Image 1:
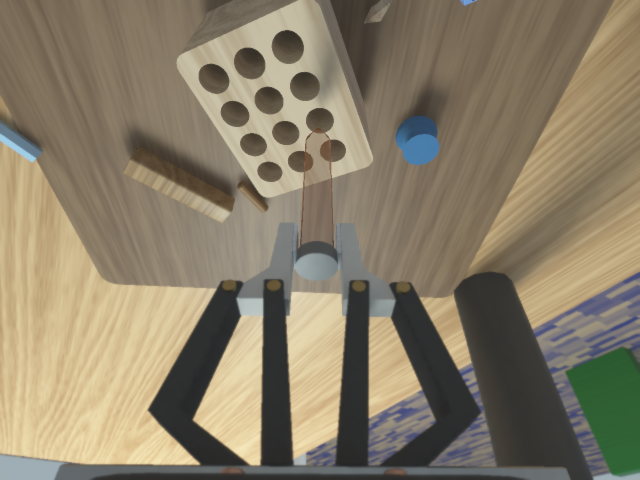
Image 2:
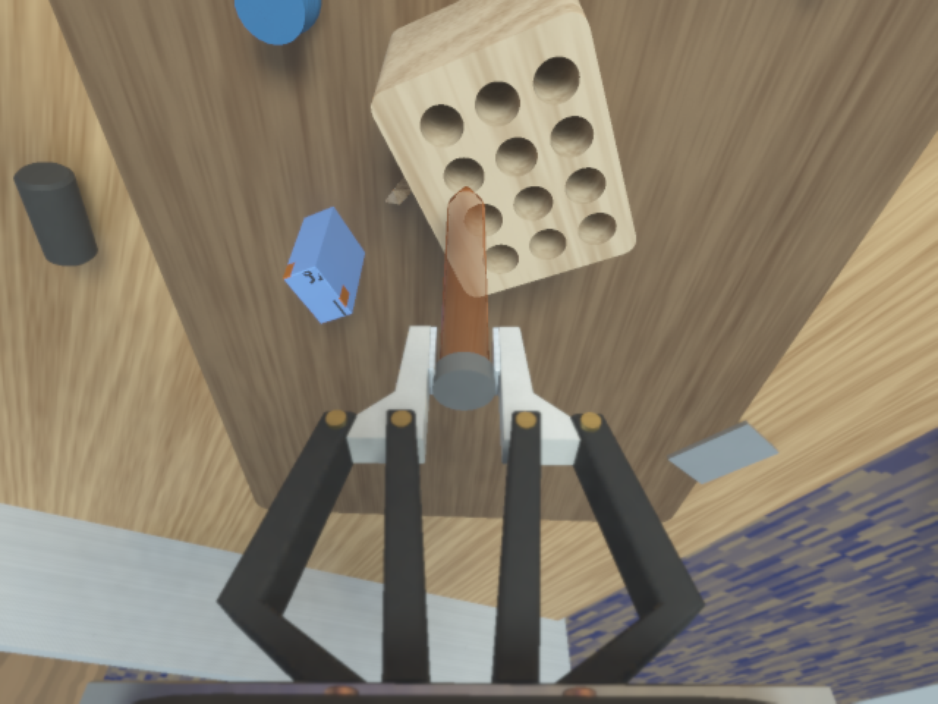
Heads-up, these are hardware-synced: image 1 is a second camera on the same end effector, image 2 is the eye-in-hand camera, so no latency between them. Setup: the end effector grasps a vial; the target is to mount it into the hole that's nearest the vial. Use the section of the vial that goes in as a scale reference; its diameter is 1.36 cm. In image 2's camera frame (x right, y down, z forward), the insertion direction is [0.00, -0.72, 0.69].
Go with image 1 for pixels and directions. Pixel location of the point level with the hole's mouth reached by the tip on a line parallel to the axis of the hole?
(318, 121)
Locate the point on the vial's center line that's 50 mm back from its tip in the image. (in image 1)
(317, 187)
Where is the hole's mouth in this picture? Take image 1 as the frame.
(319, 120)
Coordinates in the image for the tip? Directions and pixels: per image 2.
(466, 190)
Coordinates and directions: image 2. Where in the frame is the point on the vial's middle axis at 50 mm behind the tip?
(465, 273)
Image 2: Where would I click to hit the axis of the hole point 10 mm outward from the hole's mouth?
(463, 190)
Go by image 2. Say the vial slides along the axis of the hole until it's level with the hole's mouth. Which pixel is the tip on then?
(466, 176)
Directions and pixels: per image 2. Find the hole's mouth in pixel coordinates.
(464, 176)
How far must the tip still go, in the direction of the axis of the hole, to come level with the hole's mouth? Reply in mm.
10 mm
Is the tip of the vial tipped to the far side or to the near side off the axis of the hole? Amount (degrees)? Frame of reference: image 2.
0°
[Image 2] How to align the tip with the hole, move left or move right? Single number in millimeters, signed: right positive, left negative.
-1
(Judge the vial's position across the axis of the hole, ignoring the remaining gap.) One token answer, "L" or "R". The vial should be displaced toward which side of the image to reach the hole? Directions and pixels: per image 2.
L
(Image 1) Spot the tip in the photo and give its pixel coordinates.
(318, 130)
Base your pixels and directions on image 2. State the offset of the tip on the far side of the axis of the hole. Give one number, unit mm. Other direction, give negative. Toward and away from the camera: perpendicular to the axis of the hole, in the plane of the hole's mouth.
0
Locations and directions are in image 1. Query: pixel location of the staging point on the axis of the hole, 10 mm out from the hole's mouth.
(319, 130)
